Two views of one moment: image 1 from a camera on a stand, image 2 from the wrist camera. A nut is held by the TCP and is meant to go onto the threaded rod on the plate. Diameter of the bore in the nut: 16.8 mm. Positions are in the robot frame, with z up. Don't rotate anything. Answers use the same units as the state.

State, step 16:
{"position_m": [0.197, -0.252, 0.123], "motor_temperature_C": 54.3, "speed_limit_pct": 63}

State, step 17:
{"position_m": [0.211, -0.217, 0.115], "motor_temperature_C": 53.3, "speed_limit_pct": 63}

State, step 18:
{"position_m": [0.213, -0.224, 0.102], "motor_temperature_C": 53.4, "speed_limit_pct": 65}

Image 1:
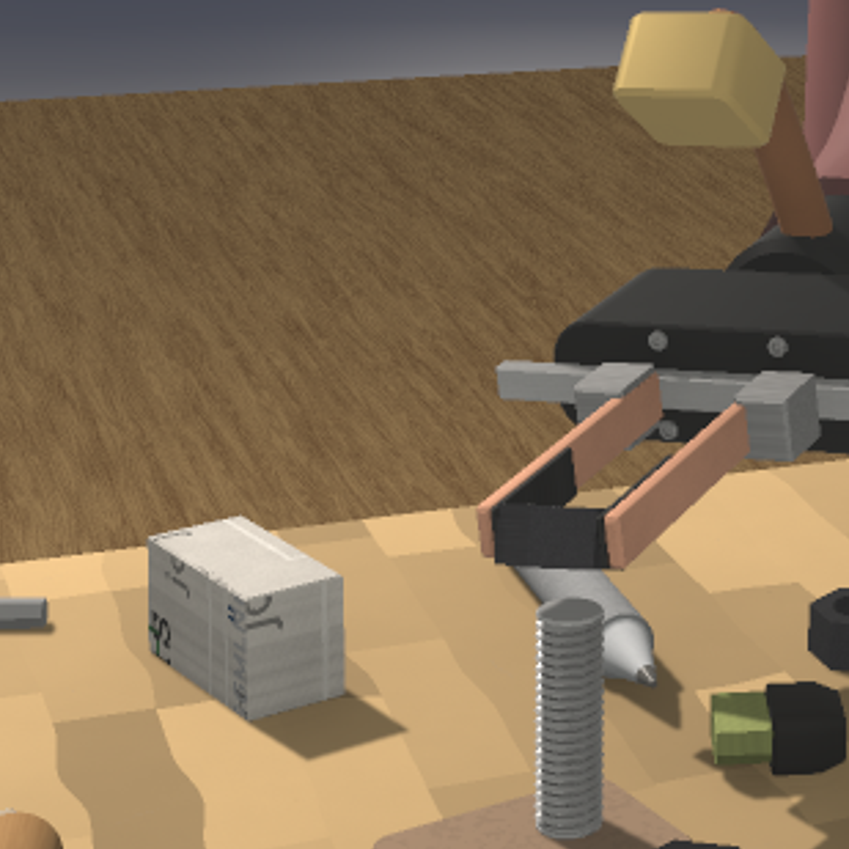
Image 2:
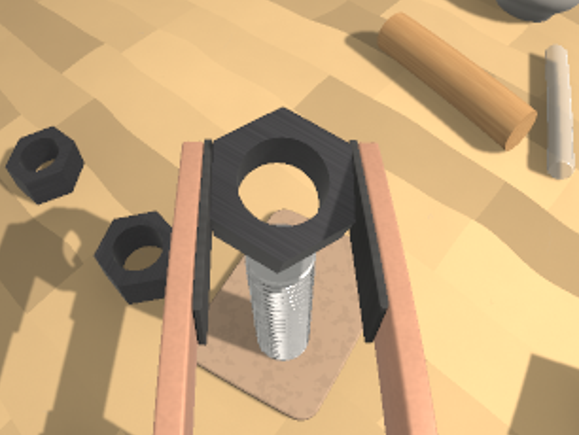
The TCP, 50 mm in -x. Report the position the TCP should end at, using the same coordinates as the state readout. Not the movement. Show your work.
Now at [0.213, -0.224, 0.102]
Move by [-0.050, 0.000, 0.000]
x: 0.213 - 0.050 = 0.163
y: -0.224 + 0.000 = -0.224
z: 0.102 + 0.000 = 0.102
Answer: [0.163, -0.224, 0.102]
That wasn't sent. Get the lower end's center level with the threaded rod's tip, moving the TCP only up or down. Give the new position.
[0.213, -0.224, 0.090]
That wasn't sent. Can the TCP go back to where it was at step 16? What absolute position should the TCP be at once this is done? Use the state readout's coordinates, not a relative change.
[0.197, -0.252, 0.123]
